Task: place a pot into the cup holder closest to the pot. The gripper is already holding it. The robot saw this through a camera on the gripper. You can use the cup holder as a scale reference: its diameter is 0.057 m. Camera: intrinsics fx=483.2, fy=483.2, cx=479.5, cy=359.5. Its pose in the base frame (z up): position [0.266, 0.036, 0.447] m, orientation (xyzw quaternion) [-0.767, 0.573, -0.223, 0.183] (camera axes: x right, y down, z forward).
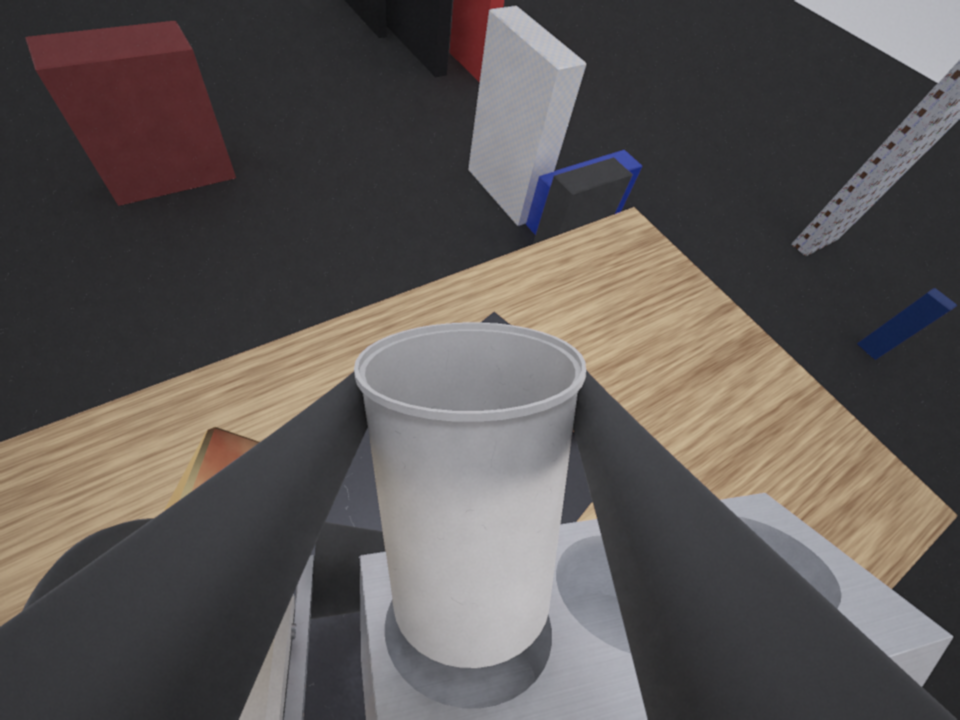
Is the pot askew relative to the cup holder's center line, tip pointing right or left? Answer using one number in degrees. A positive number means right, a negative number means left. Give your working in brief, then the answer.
Tip at [471, 592]
50 mm back along its center line: [471, 469]
If it were straight, that would be at [484, 468]
The difference has a component of 13.0 px left
At about 3.33 px/mm, that's 13.0 / 3.33 = 3.9 mm
Its back end leans asin(3.9 / 50) = 4° that way, so its tip points right
Final answer: +4
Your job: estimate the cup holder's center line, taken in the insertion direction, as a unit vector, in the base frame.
[-0.55, -0.17, -0.82]
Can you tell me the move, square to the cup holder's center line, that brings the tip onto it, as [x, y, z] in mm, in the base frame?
[-2.1, -0.3, 1.5]
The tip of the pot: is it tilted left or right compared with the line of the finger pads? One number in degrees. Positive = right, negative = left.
0
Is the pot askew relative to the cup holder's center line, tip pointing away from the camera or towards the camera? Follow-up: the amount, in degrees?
1° away
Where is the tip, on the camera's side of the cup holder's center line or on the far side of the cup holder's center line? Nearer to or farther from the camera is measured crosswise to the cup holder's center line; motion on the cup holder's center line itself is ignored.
far side
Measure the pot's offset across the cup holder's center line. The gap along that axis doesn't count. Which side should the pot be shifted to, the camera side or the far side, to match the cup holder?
The camera side, 2.6 mm.
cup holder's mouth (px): [469, 621]
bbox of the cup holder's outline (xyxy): [384, 559, 552, 707]
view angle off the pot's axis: 42°
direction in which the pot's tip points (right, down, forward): [0.00, 0.92, 0.39]
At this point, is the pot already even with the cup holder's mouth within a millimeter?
no
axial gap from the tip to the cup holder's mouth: 10.5 mm
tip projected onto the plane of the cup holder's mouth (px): [469, 615]
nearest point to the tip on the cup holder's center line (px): [471, 599]
